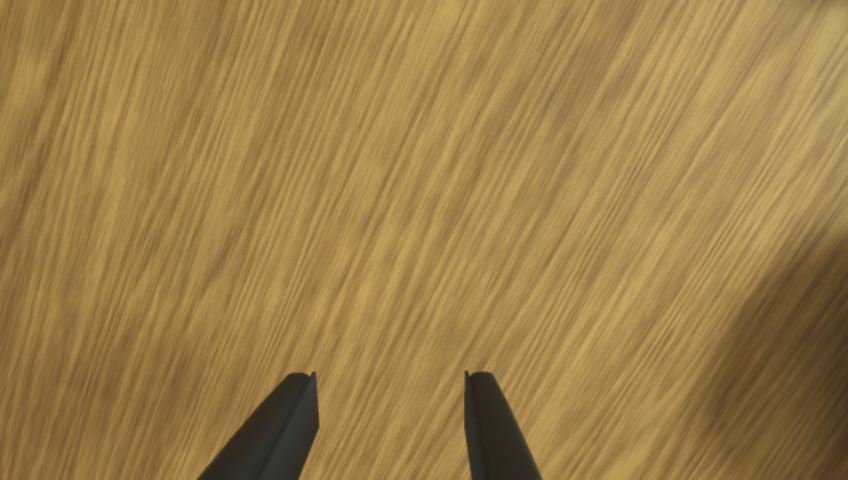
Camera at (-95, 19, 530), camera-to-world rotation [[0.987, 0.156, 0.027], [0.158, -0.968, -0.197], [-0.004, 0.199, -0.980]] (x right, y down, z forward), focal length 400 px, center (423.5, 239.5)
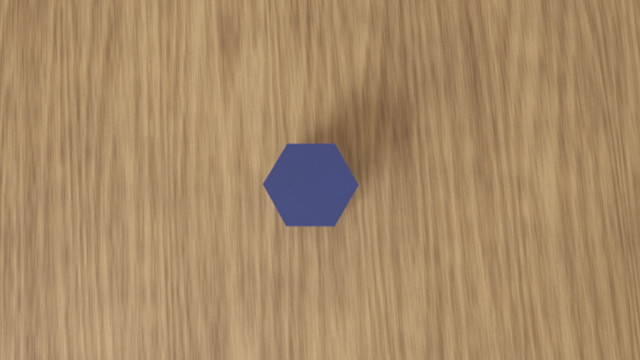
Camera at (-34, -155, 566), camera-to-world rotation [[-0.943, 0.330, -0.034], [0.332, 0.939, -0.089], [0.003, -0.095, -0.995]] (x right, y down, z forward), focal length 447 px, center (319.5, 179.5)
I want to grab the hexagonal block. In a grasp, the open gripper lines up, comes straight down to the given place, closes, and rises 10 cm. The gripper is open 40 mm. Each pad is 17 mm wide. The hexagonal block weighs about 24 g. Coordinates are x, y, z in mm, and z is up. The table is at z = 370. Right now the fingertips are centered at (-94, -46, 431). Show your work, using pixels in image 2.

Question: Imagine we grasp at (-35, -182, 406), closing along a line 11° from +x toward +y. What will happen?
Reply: Open fingertips: (248, 178) and (343, 124)
Their height above the table: 36 mm
Way in: clear.
Between the pads: nothing. They close 3 mm short of it.
Answer: The fingers miss it, and close on air.
